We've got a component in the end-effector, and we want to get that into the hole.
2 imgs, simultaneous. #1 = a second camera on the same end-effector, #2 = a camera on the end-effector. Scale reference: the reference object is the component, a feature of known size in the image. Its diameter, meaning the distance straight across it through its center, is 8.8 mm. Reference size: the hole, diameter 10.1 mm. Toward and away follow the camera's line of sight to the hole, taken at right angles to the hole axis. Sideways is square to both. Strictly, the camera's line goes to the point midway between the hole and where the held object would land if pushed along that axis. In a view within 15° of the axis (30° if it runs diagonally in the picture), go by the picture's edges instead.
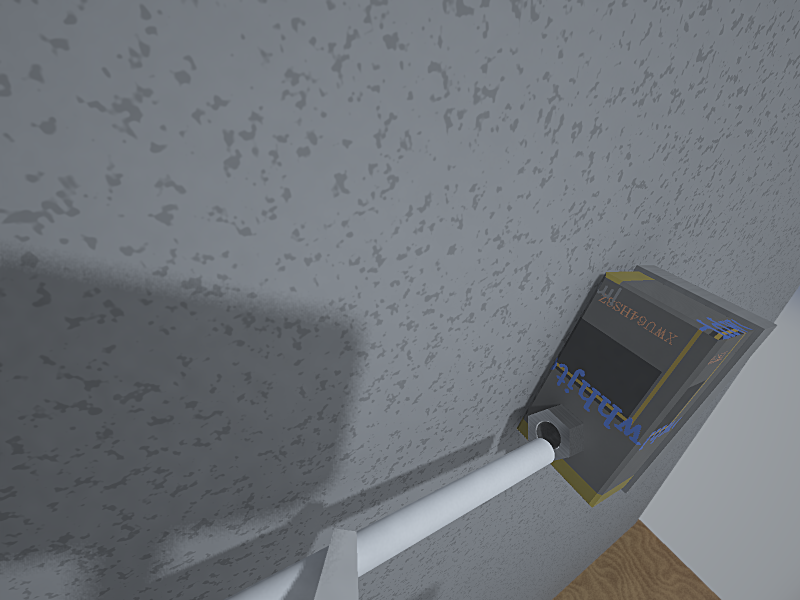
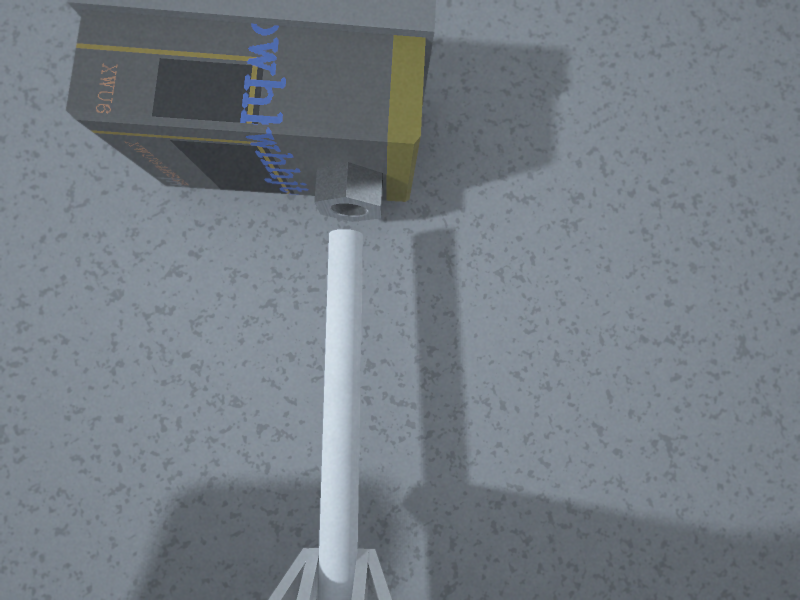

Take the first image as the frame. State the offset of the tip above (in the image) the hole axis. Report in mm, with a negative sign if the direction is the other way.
-4.0
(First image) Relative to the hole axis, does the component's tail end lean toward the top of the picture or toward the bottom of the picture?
down
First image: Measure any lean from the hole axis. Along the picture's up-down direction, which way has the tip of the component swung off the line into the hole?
Upward
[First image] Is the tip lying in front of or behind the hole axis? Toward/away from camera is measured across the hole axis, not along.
in front
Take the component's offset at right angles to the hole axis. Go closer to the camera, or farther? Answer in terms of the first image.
Farther.
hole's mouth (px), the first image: [547, 435]
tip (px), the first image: [543, 450]
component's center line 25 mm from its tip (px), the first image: [495, 477]
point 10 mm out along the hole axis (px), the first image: [530, 442]
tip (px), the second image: [346, 234]
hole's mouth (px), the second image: [349, 210]
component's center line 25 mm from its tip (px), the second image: [343, 330]
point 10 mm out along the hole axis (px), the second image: [346, 246]
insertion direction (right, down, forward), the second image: [0.05, -0.99, 0.12]
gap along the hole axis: 8.1 mm
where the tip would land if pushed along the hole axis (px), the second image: [348, 205]
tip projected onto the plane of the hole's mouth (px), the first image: [556, 444]
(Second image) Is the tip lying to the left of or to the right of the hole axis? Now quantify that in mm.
left, 0.4 mm
